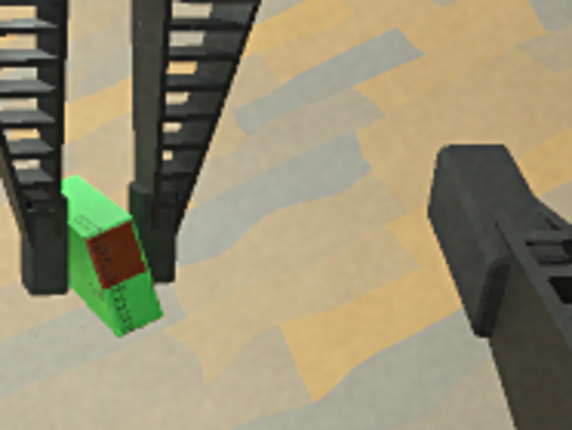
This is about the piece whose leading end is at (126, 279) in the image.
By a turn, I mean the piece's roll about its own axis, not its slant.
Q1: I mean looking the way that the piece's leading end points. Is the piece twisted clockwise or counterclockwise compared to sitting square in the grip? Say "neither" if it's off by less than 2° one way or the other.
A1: clockwise
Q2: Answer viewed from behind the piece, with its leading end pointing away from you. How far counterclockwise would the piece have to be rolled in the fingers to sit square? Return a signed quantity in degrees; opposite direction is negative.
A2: 19
